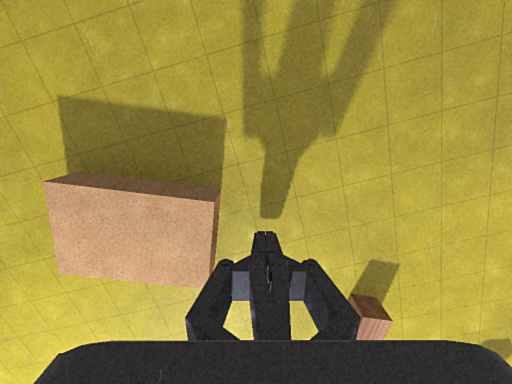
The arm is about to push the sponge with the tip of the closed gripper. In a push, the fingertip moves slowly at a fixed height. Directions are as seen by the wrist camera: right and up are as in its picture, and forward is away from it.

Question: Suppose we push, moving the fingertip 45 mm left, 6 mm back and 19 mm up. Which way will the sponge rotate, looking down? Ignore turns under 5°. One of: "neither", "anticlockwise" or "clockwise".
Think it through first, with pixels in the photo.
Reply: The push goes from (264, 244) to (194, 216).
In the photo, it goes mostly left.
The center of mass is at (143, 229).
The push's line passes above the center of mass.
Pushing left, above the center of mass, turns it counterclockwise.
Answer: anticlockwise

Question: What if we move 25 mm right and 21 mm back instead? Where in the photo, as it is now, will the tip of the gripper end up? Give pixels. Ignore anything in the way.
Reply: (312, 254)
